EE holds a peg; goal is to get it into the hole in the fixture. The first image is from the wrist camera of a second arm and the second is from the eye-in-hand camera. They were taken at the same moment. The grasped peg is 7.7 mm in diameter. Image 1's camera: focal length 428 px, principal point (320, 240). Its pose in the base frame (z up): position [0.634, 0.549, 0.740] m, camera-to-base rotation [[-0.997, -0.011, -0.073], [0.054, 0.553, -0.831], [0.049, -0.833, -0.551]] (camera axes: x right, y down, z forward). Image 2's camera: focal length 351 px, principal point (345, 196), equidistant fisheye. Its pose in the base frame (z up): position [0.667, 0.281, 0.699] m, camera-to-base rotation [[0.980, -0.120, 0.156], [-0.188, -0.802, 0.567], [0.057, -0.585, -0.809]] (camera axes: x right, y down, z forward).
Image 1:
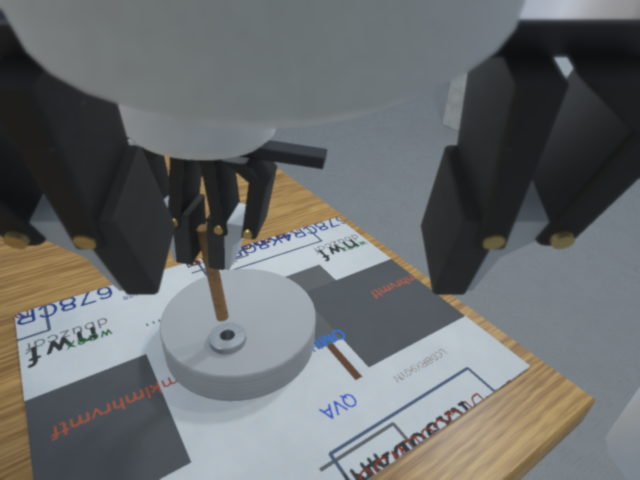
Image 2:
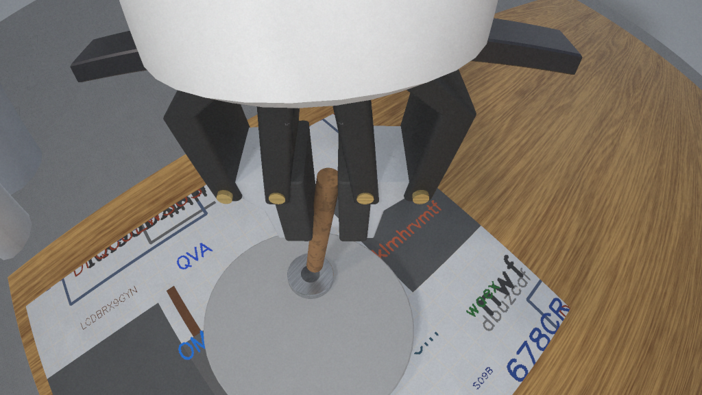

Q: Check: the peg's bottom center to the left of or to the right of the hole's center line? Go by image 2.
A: right

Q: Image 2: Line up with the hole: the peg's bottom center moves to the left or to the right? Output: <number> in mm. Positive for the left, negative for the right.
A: 2

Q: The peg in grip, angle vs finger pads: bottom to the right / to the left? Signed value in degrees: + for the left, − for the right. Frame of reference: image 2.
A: 8.2

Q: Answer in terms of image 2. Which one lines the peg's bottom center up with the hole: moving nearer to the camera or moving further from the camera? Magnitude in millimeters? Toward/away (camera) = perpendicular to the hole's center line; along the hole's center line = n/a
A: further, 2 mm
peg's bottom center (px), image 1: (222, 317)
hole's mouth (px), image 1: (227, 335)
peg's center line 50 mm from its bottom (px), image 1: (208, 251)
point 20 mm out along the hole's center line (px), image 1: (225, 312)
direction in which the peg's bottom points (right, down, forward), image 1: [0.04, 0.84, 0.54]
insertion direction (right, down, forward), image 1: [-0.05, 0.83, 0.55]
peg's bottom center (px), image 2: (314, 264)
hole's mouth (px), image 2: (310, 273)
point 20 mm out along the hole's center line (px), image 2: (309, 256)
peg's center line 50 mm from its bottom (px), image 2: (324, 205)
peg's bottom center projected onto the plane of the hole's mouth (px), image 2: (315, 276)
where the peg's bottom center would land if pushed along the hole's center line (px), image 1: (224, 333)

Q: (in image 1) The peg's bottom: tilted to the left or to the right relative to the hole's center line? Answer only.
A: right

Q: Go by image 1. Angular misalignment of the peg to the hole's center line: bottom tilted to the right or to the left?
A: right
